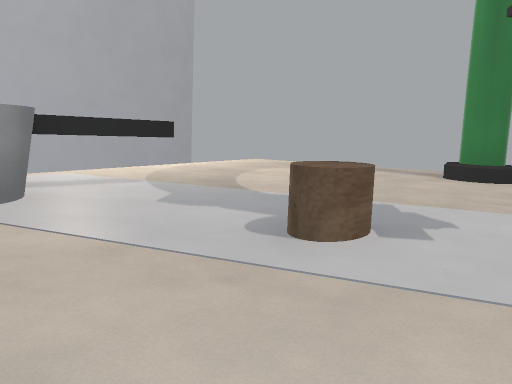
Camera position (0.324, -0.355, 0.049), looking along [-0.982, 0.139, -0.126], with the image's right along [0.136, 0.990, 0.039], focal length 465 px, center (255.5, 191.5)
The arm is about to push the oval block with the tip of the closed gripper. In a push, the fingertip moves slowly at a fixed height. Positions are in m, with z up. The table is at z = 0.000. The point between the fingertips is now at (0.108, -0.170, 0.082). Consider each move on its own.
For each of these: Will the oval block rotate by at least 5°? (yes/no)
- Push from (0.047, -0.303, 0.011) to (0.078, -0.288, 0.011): no
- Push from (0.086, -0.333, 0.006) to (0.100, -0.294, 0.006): yes
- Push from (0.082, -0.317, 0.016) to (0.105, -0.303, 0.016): yes
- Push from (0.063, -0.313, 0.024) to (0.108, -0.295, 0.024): yes
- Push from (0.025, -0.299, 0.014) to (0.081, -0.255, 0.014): yes
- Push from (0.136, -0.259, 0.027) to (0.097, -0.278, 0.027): no
